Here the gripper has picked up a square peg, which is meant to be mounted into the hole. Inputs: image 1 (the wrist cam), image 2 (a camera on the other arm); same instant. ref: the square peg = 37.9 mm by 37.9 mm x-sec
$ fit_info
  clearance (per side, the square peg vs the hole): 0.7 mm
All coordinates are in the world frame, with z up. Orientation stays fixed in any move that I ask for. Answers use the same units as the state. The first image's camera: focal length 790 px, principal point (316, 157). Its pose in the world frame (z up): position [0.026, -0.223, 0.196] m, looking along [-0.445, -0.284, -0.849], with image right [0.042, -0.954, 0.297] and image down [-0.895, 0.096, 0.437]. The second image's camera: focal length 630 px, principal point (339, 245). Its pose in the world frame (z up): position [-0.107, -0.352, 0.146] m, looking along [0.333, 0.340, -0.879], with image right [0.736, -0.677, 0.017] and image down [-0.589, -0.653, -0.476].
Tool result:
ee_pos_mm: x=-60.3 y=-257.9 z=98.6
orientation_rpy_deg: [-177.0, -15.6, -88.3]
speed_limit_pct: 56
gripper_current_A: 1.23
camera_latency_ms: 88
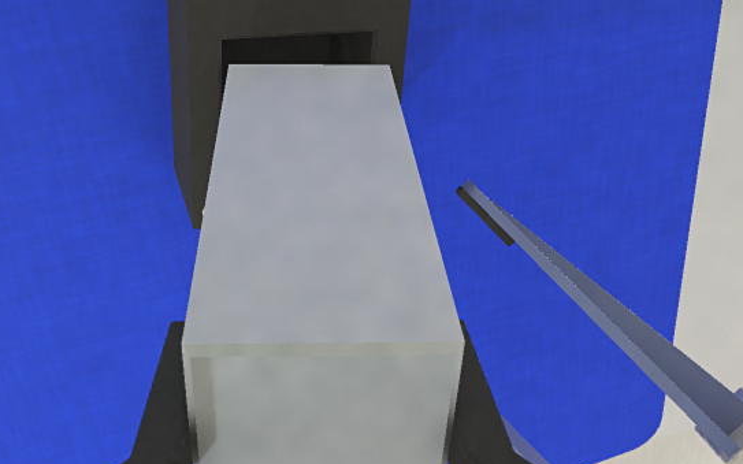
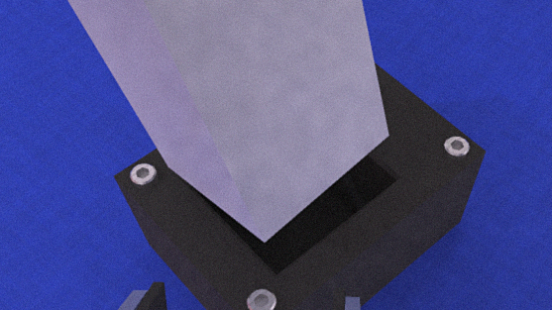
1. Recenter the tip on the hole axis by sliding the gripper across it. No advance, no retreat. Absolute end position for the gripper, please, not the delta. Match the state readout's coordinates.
x=-58.0 y=-257.8 z=98.6
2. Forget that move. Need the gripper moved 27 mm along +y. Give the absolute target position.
x=-60.3 y=-230.9 z=98.6
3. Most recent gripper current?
1.23 A
